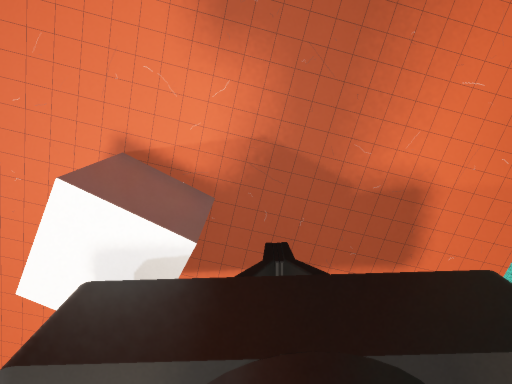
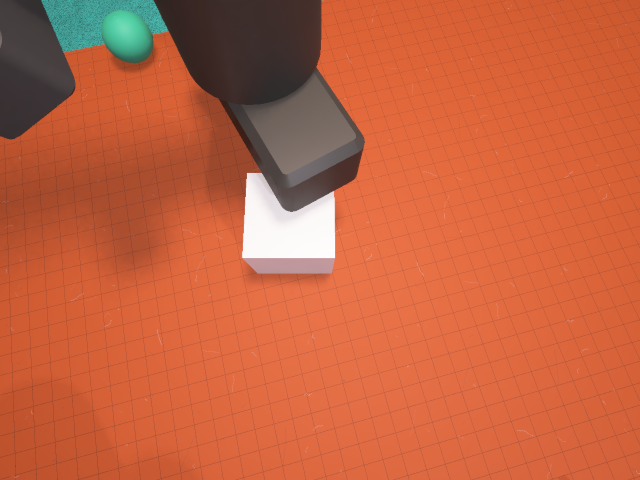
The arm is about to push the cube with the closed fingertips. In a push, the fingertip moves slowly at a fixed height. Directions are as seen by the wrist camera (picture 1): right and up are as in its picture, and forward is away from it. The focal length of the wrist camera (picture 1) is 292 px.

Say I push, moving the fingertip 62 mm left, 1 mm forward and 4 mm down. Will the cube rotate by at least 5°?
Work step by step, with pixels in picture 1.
The push goes from (276, 254) to (165, 261).
In picture 1, it goes mostly left.
The center of mass is at (131, 238). Projected to the push's height, it's at (146, 222).
The push's line passes below the center of mass.
Pushing left, below the center of mass, turns it clockwise.
Answer: Yes

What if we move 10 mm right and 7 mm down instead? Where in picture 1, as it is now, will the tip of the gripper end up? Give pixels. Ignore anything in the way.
(294, 268)

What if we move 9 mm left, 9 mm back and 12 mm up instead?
(260, 235)
